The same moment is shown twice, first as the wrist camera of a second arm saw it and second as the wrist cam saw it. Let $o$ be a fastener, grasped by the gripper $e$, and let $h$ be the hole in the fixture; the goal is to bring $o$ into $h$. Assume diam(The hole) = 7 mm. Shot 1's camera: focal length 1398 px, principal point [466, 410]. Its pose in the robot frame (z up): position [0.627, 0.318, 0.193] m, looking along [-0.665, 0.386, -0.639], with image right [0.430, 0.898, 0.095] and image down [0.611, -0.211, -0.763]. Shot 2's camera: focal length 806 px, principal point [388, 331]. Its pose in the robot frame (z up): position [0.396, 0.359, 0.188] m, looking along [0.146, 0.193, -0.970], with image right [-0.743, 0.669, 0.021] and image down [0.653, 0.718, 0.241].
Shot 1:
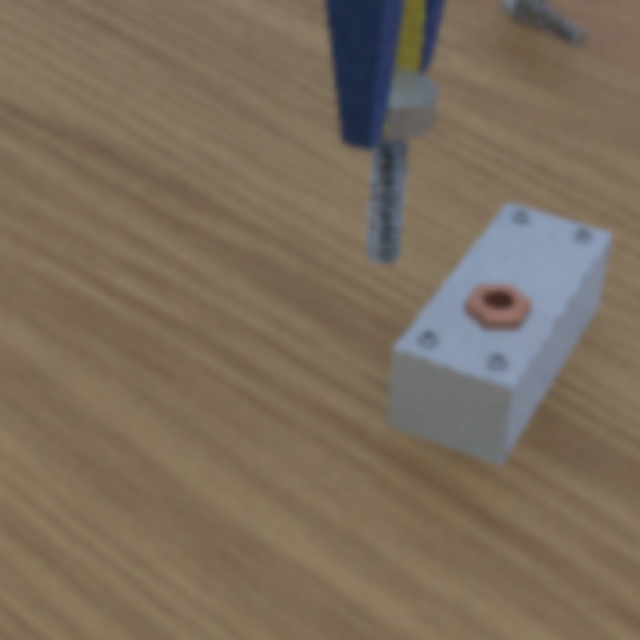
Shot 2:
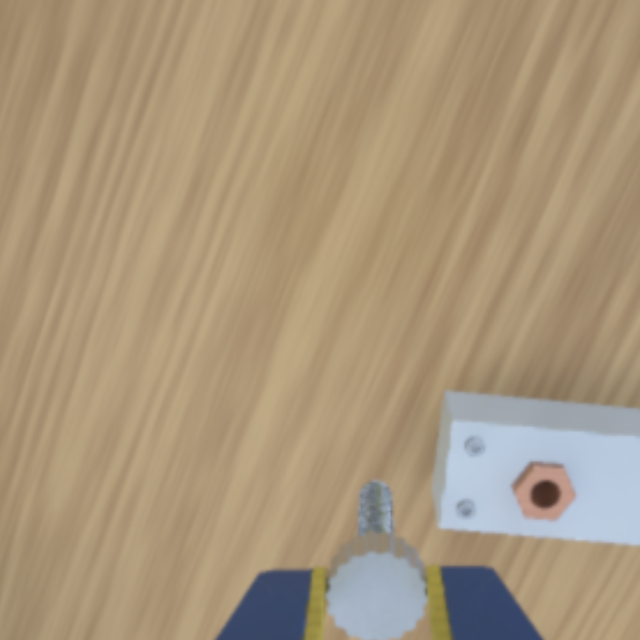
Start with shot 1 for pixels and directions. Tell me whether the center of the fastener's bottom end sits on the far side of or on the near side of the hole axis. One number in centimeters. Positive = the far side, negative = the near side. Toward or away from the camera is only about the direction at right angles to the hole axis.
-3.33
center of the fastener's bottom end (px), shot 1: [382, 256]
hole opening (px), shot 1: [499, 299]
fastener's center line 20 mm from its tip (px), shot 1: [389, 156]
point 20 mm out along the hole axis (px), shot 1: [509, 218]
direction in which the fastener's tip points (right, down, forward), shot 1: [-0.10, 0.76, 0.64]
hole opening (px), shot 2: [545, 494]
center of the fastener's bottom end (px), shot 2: [375, 495]
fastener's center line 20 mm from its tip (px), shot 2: [376, 551]
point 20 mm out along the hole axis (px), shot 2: [566, 538]
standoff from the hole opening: 3.02 cm
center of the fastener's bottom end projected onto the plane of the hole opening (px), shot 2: [374, 434]
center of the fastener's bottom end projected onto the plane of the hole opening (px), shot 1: [374, 387]

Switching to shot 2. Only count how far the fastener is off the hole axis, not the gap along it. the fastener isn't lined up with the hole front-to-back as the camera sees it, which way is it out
forward, toward the camera

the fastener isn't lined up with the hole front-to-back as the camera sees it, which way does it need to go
back, away from the camera
